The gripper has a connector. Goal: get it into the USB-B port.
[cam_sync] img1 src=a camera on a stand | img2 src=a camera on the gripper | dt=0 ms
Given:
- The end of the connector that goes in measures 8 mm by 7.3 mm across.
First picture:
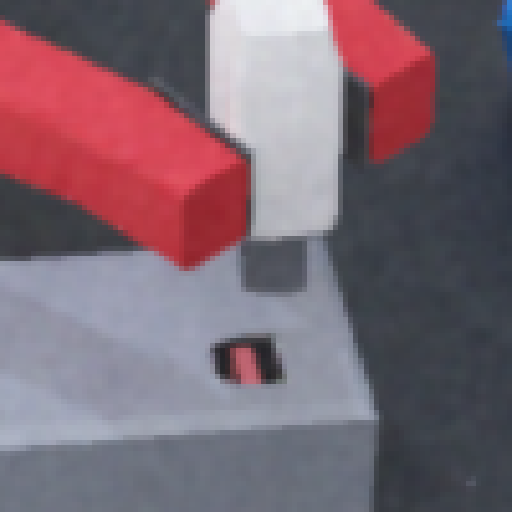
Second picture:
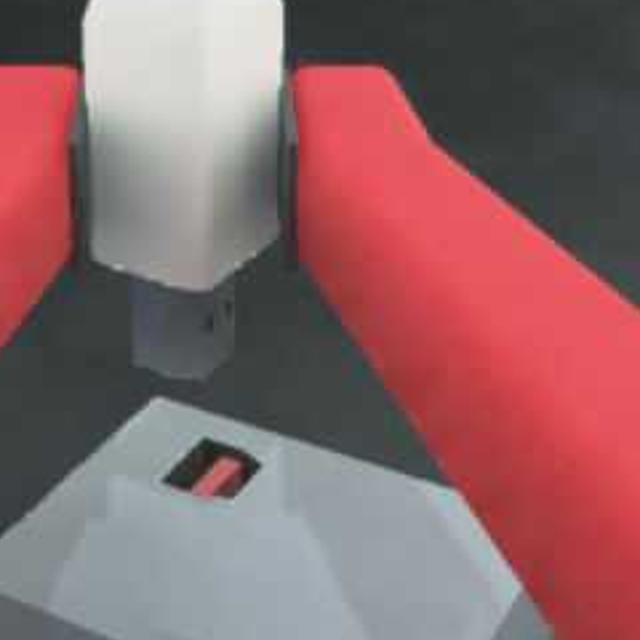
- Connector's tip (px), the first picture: (269, 273)
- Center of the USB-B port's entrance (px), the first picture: (246, 360)
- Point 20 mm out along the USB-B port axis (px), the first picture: (253, 231)
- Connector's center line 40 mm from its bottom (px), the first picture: (277, 10)
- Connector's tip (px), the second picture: (187, 357)
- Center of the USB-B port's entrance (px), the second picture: (214, 470)
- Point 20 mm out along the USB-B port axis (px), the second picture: (206, 297)
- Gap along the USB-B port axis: 0.013 m
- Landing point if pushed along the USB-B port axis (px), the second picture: (193, 466)
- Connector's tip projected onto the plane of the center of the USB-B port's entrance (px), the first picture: (264, 356)
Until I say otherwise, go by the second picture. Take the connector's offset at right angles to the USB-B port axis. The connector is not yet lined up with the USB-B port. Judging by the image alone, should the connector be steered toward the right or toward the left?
Toward the right
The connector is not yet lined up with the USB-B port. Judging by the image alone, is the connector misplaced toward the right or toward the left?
Toward the left
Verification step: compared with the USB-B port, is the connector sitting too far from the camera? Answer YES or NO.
YES
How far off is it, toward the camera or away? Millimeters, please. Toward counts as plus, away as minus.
-1 mm
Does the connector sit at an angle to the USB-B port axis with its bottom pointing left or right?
Left
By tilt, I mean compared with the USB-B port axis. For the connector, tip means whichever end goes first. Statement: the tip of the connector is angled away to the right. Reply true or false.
false
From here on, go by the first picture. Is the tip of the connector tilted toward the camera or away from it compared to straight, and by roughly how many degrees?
Away from the camera, 2°
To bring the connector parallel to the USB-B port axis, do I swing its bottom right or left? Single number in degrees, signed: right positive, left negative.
-1
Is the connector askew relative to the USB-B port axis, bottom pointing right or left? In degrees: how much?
Right, 1°
